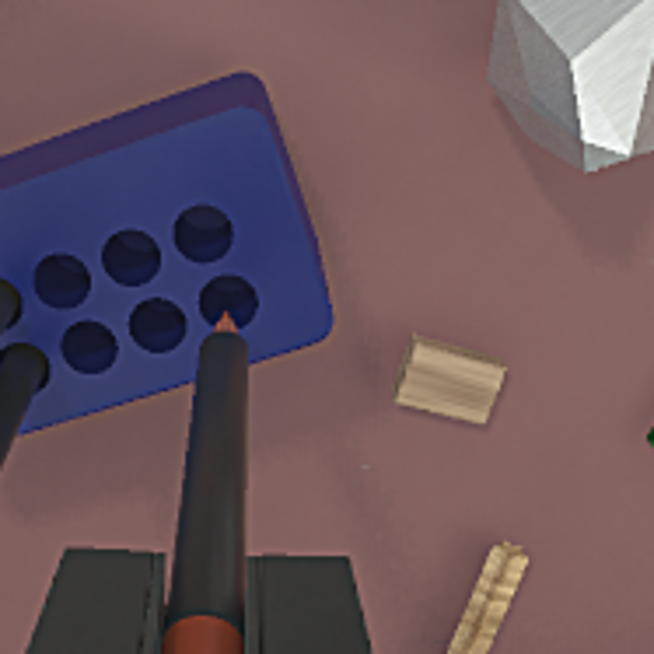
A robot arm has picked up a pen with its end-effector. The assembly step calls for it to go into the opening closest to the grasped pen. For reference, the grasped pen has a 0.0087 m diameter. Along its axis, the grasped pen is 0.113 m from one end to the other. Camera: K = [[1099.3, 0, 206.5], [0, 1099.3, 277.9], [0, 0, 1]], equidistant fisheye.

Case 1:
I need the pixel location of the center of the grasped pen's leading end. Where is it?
(226, 315)
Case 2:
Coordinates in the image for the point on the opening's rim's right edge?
(258, 304)
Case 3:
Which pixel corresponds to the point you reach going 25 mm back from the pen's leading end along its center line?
(223, 365)
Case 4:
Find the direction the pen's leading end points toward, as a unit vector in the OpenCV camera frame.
[0.04, -0.31, 0.95]
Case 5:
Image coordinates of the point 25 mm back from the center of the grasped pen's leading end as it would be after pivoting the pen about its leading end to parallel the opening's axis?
(223, 366)
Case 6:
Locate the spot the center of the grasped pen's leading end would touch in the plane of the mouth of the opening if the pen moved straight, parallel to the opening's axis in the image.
(227, 297)
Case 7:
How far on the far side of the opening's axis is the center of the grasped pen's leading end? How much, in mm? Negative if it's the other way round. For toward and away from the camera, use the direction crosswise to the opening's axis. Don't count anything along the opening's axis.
-1
